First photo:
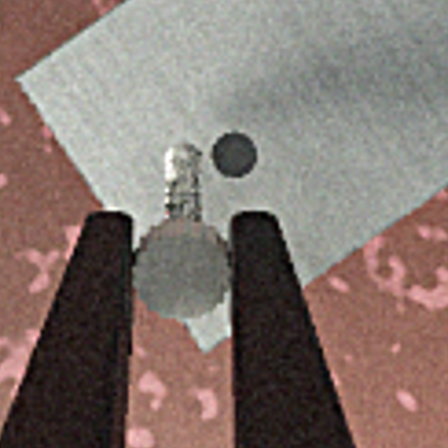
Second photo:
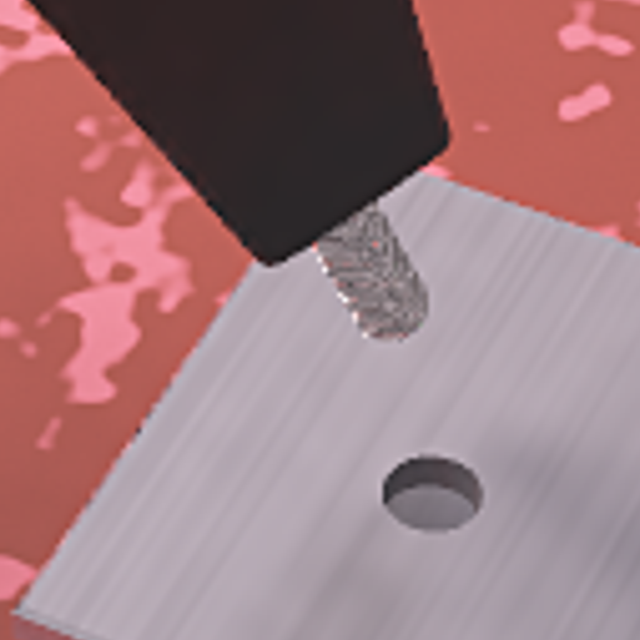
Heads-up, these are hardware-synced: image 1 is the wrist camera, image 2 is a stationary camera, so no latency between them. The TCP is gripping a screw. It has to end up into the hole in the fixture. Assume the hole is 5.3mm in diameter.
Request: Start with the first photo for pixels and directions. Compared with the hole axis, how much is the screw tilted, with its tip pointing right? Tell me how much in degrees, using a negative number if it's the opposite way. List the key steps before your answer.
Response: Tip at [184, 157]
20 mm back along its center line: [182, 244]
If it were straight, that would be at [166, 165]
The difference has a component of 14.5 px right
At about 10.16 px/mm, that's 14.5 / 10.16 = 1.4 mm
Its tail end leans asin(1.4 / 20) = 4° that way, so its tip points left
Answer: -4
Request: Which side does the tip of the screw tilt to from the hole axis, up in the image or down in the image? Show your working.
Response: Tip at [184, 157]
20 mm back along its center line: [182, 244]
If it were straight, that would be at [166, 165]
The difference has a component of 80.2 px down in the image
At about 10.27 px/mm, that's 80.2 / 10.27 = 7.8 mm
Its tail end leans asin(7.8 / 20) = 23° that way, so its tip points up in the image
Answer: Up
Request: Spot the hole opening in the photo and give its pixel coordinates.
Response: [234, 155]
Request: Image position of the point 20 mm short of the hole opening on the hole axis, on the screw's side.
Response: [223, 161]
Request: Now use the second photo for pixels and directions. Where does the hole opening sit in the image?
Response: [432, 493]
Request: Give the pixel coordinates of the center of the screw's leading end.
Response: [393, 309]
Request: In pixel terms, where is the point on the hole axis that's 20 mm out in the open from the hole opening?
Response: [453, 227]
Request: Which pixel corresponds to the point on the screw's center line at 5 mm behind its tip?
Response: [368, 264]
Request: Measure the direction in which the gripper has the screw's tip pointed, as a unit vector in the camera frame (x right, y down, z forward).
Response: [0.34, 0.42, 0.84]
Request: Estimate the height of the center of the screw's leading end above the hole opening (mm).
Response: 9.6 mm
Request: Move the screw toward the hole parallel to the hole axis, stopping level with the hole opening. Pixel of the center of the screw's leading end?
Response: [385, 432]
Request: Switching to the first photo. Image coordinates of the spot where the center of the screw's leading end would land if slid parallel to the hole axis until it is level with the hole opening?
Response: [192, 154]
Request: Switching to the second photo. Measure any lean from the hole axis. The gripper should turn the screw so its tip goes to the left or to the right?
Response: So the tip goes to the left.
